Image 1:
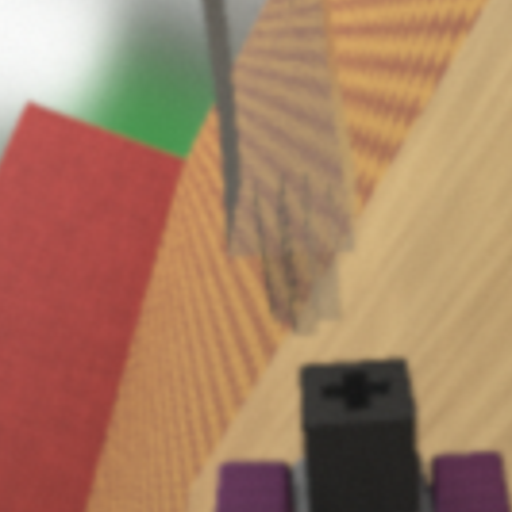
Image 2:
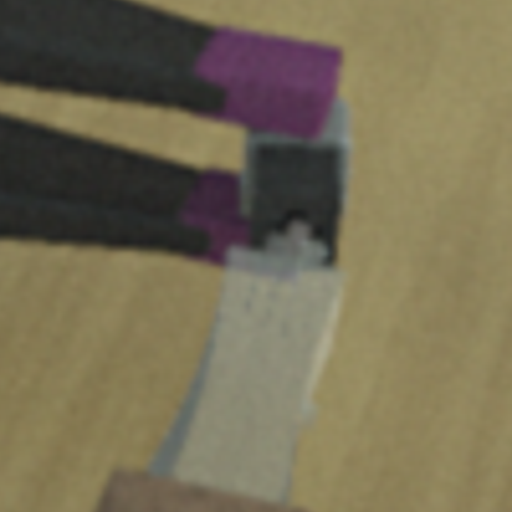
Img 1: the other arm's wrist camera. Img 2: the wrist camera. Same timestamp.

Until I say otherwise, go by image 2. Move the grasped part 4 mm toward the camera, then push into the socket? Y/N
No. That move goes the wrong way. Swing the grasped part's back end 8° right and 3° away from the camera, pivoting on its tip. Twist it 4° counterclockwise, as seen from its back end. Move the grasped part 4 mm away from the camera. Then guide it straight in.
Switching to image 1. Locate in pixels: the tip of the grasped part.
[307, 314]
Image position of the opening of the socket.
[356, 390]
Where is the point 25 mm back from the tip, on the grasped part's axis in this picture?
[278, 74]
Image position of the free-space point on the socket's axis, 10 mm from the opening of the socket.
[351, 301]
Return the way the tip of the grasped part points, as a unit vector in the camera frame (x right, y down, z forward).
[0.09, 0.89, 0.44]
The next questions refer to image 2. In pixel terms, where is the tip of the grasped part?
[297, 245]
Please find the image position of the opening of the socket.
[294, 233]
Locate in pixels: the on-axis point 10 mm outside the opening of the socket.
[293, 281]
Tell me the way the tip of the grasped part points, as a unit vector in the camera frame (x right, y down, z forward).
[0.27, -0.39, 0.88]
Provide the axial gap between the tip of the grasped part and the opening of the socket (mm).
9 mm
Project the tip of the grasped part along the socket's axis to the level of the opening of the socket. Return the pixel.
[297, 204]
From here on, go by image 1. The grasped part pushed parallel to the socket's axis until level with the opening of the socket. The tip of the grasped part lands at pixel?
[313, 392]
